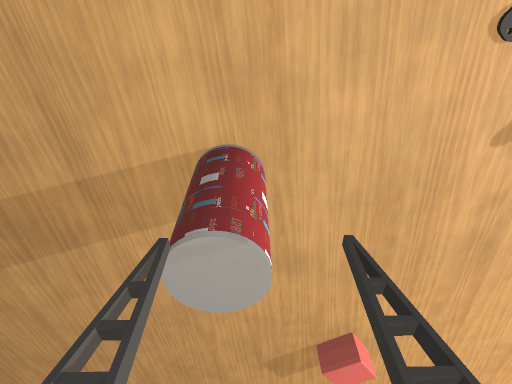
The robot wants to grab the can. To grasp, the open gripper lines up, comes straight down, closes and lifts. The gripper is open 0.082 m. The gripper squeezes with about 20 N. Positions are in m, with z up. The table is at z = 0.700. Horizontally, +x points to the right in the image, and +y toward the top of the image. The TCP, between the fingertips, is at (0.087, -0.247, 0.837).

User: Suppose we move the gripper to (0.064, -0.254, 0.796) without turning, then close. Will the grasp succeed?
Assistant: No

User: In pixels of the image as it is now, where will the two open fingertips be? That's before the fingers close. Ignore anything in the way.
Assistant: (150, 204) and (286, 202)

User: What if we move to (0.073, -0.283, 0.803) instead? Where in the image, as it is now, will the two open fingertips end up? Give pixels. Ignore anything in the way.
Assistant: (169, 248) and (297, 246)

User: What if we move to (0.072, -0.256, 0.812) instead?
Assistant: (155, 224) and (302, 222)

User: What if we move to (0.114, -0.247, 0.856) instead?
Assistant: (224, 272) and (419, 269)

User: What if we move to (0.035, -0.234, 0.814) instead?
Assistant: (75, 193) and (234, 191)
